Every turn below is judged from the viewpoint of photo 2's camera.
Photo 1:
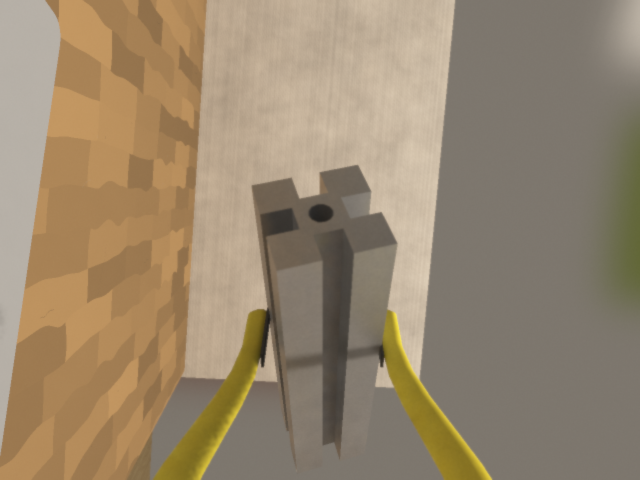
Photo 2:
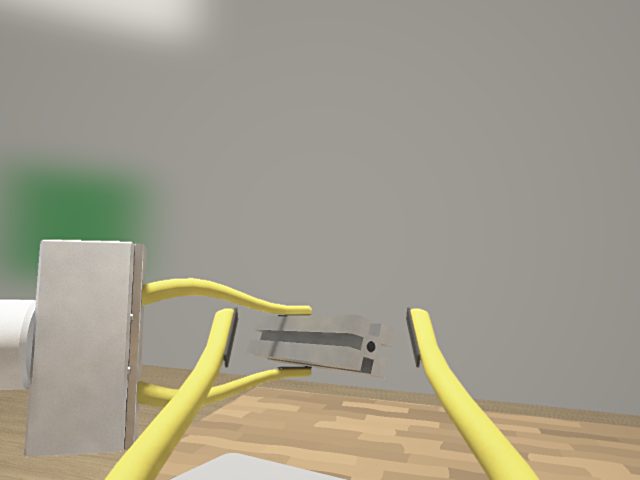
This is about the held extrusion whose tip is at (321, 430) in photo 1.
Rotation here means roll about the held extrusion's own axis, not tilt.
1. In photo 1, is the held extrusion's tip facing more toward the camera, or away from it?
away
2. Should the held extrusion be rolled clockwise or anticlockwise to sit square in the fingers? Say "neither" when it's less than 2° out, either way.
anticlockwise
